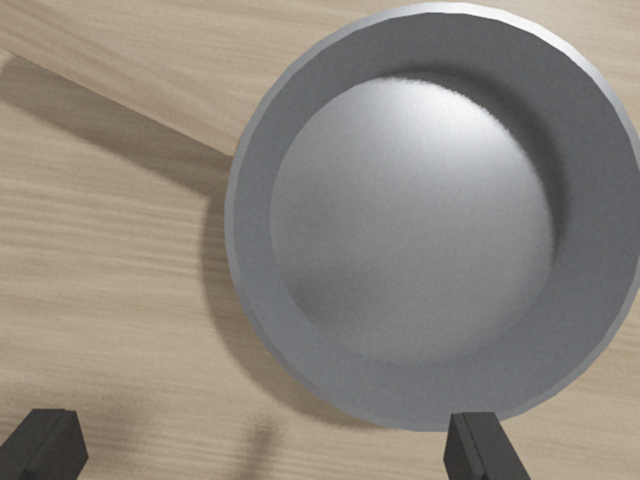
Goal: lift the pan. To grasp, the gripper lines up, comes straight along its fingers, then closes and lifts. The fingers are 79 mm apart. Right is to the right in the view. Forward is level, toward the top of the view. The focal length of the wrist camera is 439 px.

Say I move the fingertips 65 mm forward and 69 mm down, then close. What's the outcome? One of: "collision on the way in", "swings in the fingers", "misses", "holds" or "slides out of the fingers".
misses
